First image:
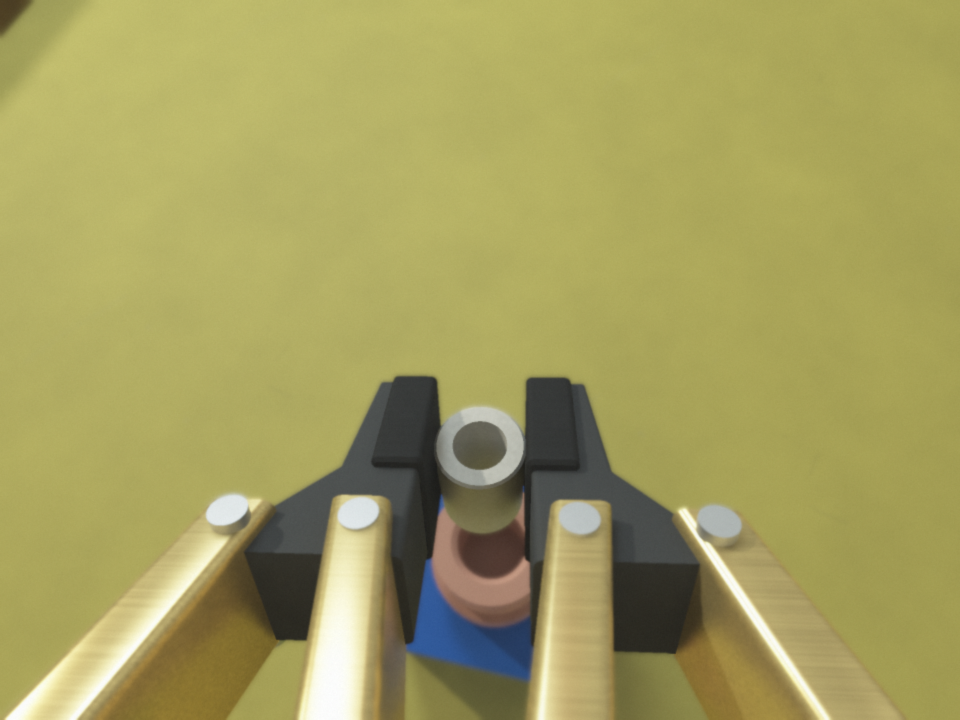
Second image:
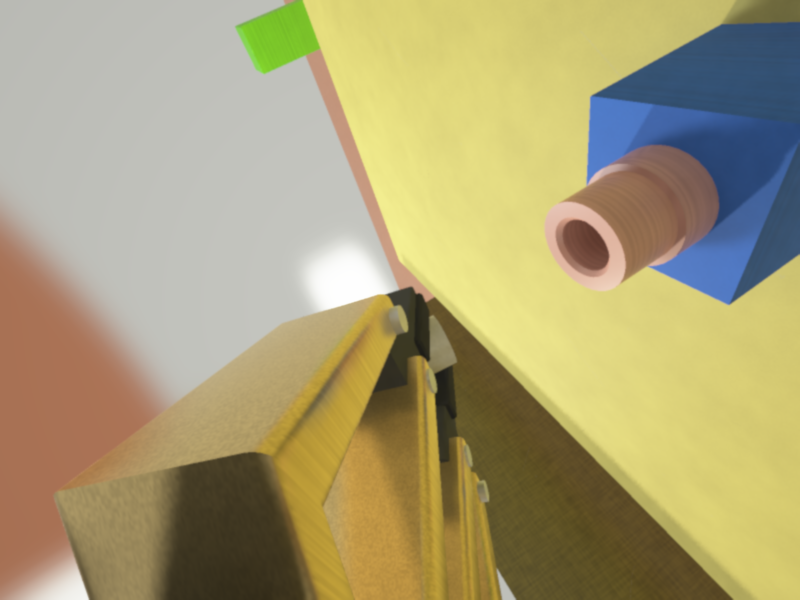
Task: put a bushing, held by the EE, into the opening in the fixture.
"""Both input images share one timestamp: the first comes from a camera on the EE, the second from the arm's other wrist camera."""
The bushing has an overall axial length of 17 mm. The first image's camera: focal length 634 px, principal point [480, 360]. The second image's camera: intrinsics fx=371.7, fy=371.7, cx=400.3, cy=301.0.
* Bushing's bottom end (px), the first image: [482, 494]
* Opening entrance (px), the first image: [491, 541]
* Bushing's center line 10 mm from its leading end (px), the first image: [481, 467]
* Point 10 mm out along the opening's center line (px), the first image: [490, 532]
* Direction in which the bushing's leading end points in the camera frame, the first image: [0.03, 0.58, 0.81]
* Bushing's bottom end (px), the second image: [444, 338]
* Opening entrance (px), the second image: [580, 247]
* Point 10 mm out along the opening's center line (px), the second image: [552, 265]
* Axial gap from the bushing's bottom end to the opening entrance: 47.0 mm
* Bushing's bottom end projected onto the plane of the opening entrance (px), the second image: [585, 249]
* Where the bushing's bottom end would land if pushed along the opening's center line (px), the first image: [491, 549]
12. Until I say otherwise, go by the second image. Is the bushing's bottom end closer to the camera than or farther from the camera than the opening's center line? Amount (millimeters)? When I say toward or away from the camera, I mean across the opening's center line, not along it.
1.3 mm closer
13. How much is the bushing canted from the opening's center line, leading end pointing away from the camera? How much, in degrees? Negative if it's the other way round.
-5.8
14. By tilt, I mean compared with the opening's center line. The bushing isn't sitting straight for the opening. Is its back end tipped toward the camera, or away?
Away
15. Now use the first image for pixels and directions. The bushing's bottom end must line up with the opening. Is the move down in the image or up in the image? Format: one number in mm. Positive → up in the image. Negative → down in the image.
1.7
